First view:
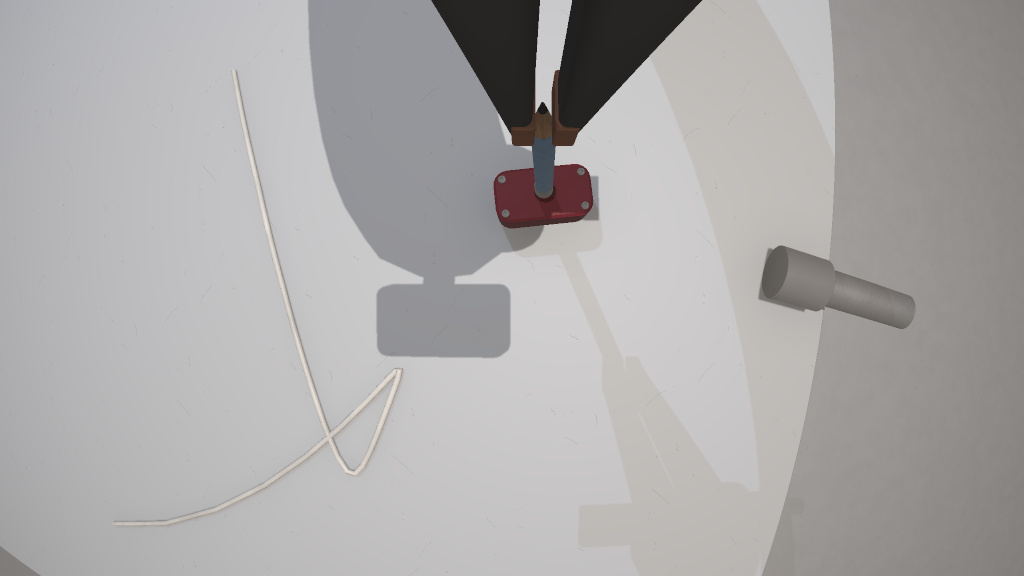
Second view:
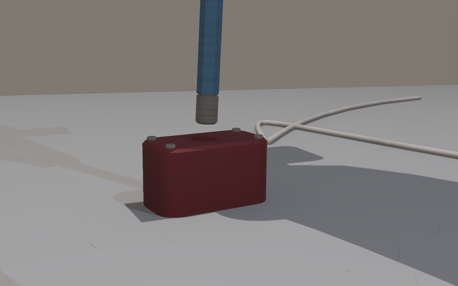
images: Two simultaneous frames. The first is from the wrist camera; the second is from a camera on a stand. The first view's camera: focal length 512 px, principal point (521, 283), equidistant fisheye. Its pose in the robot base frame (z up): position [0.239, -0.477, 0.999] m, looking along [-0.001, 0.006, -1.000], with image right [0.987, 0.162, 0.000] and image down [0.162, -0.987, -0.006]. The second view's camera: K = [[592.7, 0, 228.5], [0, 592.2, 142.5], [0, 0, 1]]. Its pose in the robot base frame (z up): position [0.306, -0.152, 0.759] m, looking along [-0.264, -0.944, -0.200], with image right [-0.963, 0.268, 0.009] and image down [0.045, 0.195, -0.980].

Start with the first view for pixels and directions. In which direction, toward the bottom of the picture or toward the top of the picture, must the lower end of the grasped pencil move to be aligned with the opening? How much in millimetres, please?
0 mm
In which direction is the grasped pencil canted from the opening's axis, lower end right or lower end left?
Right
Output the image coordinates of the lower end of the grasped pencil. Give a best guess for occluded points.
(543, 189)
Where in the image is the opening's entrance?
(545, 191)
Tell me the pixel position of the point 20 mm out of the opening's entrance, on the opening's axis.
(546, 184)
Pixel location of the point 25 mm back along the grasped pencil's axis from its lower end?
(543, 180)
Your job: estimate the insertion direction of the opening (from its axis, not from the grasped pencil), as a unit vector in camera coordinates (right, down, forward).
[0.00, 0.01, 1.00]
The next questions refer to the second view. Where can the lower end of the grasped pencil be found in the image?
(206, 123)
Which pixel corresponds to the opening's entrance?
(204, 138)
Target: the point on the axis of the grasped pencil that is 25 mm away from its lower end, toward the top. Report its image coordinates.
(208, 70)
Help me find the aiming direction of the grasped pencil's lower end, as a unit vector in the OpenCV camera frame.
[-0.05, 0.98, 0.18]
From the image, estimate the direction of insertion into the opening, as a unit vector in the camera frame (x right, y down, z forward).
[-0.01, 0.98, 0.20]
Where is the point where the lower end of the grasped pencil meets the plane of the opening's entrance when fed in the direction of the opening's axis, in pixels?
(206, 138)
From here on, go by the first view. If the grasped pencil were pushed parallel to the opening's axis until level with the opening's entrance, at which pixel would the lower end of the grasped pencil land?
(543, 192)
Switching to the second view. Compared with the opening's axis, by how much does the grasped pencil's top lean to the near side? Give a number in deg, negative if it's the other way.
-0.9
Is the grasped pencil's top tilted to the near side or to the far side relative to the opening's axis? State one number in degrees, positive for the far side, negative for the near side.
0.9
